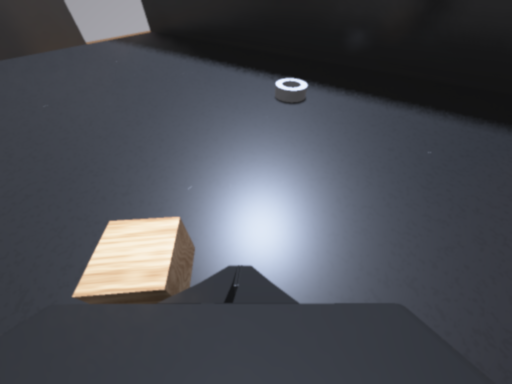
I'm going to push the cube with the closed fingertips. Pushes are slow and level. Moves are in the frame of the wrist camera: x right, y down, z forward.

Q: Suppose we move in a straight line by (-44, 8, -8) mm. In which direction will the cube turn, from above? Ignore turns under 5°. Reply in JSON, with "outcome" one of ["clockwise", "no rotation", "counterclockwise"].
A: {"outcome": "clockwise"}

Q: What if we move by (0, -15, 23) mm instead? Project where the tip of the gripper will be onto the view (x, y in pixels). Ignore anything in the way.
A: (242, 238)

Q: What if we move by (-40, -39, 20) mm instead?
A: (191, 209)

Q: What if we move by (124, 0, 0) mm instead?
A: (420, 268)
